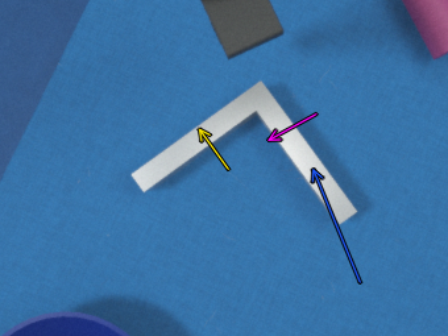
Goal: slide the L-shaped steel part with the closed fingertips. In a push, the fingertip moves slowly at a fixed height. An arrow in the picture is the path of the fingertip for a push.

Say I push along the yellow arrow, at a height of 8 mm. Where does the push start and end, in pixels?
From (228, 169) to (199, 129)

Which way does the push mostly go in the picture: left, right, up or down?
up

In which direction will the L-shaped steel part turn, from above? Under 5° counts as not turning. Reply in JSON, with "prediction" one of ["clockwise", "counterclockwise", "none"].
{"prediction": "clockwise"}
